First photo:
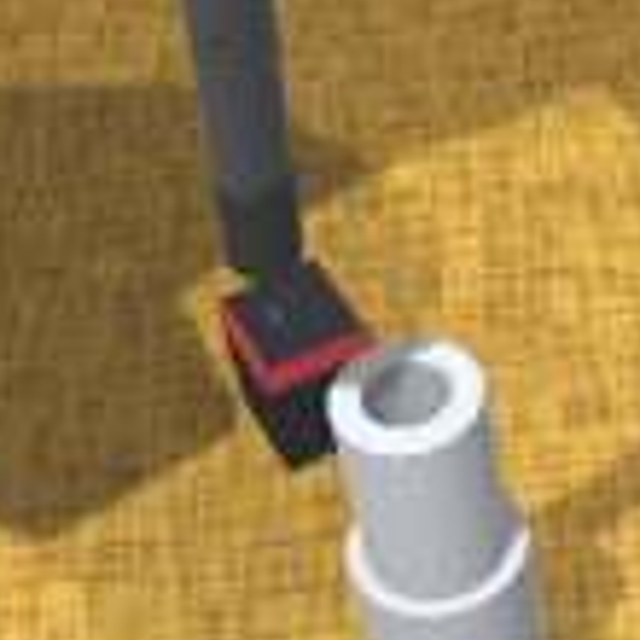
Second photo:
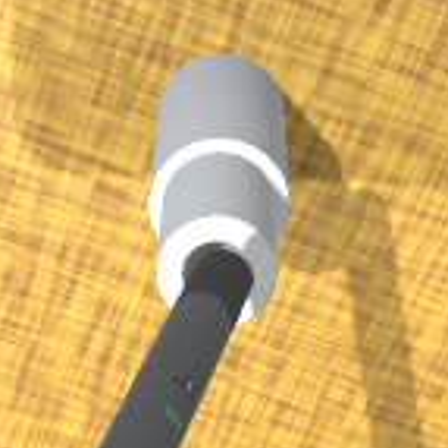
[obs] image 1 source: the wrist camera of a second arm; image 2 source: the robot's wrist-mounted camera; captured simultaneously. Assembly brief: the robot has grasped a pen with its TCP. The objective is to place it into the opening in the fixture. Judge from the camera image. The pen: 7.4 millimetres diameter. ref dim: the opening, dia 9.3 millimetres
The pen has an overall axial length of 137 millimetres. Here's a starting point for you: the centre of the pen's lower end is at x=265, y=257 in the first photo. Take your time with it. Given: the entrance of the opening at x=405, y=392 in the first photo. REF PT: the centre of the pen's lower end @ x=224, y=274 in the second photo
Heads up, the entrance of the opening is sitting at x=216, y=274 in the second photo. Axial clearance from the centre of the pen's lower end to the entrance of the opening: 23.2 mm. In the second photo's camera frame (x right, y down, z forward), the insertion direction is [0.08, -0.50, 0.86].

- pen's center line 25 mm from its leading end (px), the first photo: x=238, y=75
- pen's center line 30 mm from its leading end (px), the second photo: x=167, y=391
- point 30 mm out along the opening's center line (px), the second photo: x=214, y=378
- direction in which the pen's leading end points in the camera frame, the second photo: [0.28, -0.50, 0.82]
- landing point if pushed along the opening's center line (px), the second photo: x=226, y=201
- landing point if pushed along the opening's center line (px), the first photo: x=308, y=425

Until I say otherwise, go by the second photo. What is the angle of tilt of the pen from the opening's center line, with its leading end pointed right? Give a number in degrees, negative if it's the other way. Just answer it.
11

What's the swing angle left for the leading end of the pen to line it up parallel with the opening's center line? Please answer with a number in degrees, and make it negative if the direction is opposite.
11

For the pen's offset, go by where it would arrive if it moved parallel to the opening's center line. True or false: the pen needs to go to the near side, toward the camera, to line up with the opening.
False

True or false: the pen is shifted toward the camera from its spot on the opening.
True

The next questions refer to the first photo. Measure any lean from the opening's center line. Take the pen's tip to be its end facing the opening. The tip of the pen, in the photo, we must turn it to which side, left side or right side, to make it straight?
right
